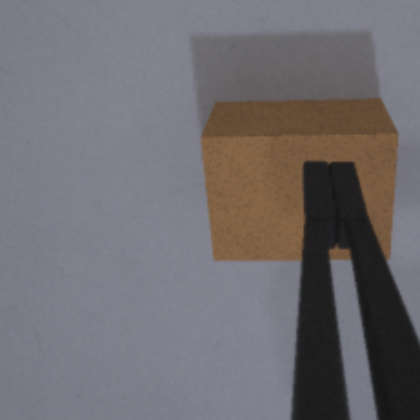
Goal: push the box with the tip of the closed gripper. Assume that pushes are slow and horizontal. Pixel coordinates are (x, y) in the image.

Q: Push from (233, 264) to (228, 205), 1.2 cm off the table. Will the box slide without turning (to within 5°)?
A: No
